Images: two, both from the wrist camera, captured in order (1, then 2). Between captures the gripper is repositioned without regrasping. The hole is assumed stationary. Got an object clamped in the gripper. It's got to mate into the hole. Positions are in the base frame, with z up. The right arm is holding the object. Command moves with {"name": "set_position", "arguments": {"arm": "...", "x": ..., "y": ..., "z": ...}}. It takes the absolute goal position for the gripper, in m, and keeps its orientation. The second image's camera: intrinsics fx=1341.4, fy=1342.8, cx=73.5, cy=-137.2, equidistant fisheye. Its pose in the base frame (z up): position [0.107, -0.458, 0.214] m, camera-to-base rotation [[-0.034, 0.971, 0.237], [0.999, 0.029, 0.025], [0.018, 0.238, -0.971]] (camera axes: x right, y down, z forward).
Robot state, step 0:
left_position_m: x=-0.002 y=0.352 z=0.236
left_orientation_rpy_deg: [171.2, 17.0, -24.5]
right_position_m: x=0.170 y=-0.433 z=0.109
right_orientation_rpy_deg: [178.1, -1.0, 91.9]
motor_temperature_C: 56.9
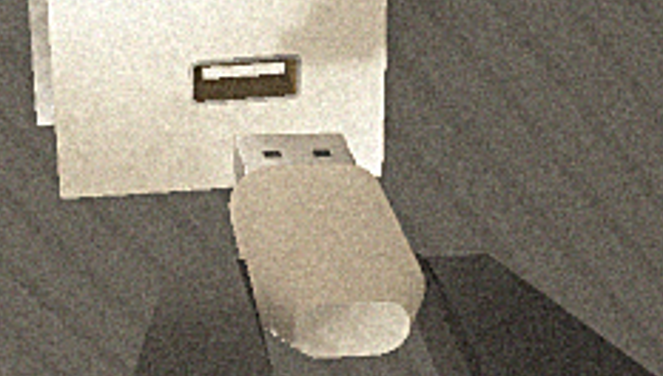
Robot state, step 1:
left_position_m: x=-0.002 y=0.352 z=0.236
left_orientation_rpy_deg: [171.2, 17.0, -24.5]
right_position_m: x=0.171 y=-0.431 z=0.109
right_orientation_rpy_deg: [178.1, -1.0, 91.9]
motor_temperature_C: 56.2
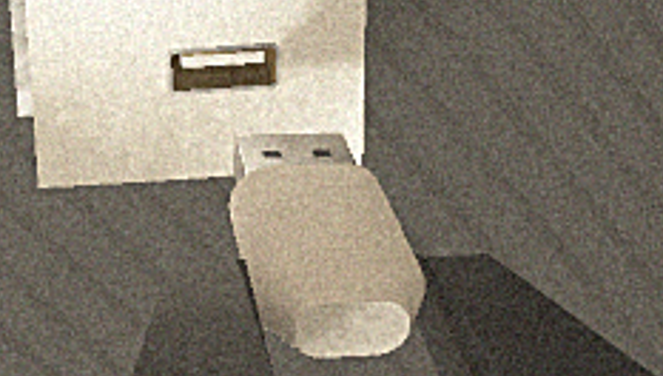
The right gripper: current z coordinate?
0.109 m
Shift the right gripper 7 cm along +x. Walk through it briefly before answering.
Now at x=0.171 y=-0.431 z=0.109
Move by x=0.070 y=0.000 z=0.000
x: 0.171 + 0.070 = 0.241
y: -0.431 + 0.000 = -0.431
z: 0.109 + 0.000 = 0.109
=> {"name": "set_position", "arguments": {"arm": "right", "x": 0.241, "y": -0.431, "z": 0.109}}
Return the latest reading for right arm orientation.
[178.1, -1.0, 91.9]
